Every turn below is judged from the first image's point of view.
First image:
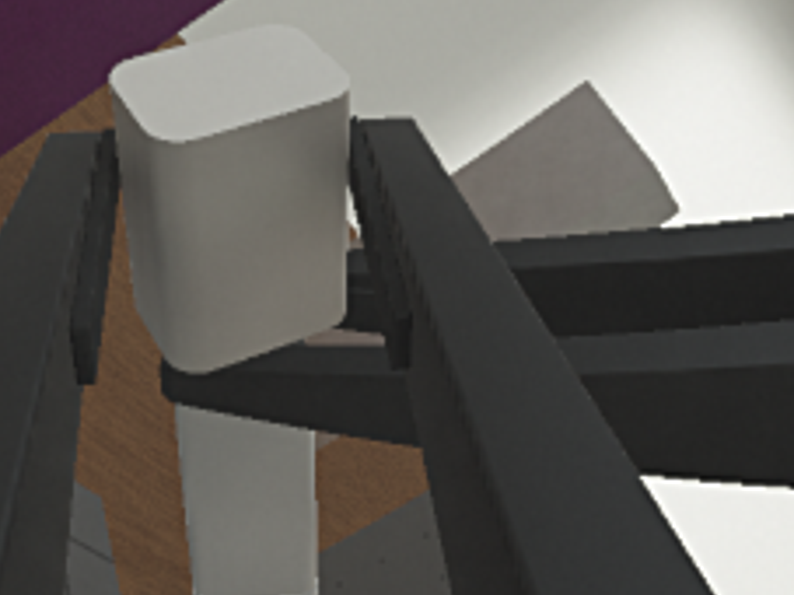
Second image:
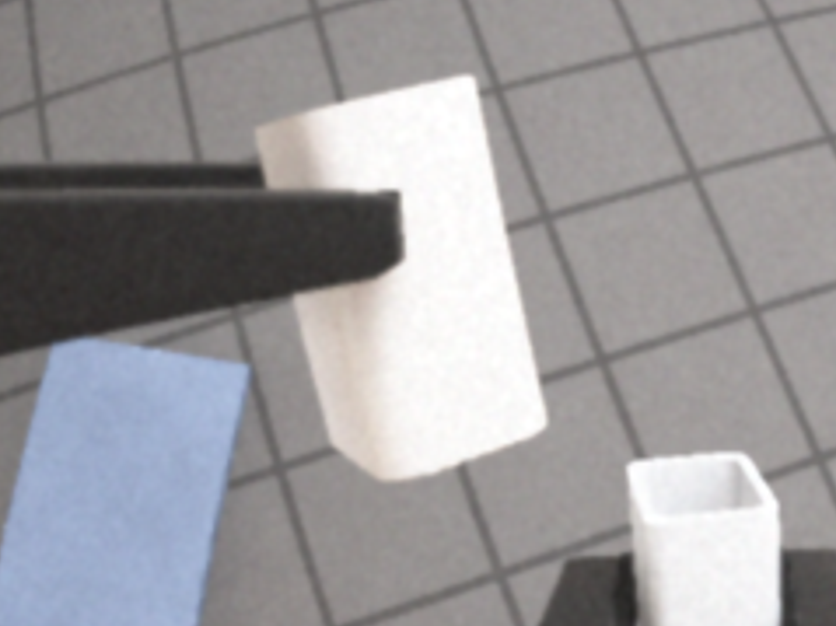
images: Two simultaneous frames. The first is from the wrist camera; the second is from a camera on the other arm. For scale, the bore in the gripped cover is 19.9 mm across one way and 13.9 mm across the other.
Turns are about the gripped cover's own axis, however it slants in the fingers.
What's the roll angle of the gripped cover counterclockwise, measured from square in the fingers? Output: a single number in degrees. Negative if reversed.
+23
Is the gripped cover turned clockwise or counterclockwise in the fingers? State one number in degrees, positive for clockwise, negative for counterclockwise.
-23
